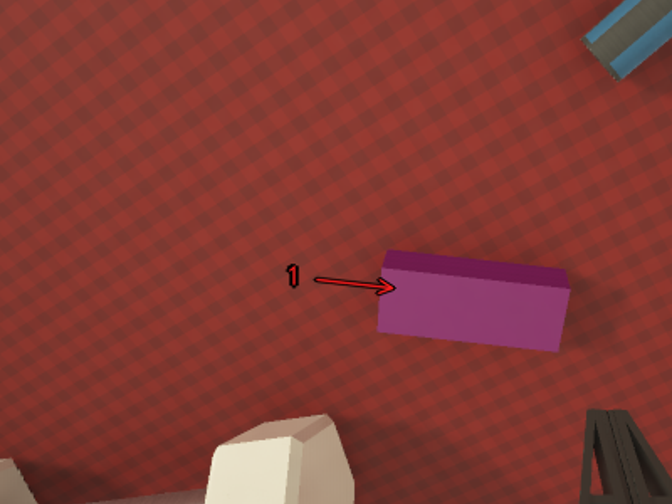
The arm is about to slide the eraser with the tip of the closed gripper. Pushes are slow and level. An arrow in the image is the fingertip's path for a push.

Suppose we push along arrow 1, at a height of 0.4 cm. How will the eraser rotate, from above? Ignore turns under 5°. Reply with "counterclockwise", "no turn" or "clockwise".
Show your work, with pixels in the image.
The push goes from (316, 279) to (392, 288).
In the image, it goes mostly right.
The center of mass is at (471, 300). Projected to the push's height, it's at (472, 296).
The push's line passes through the center of mass.
Pushing right, through the center of mass, slides it with almost no turn.
Answer: no turn
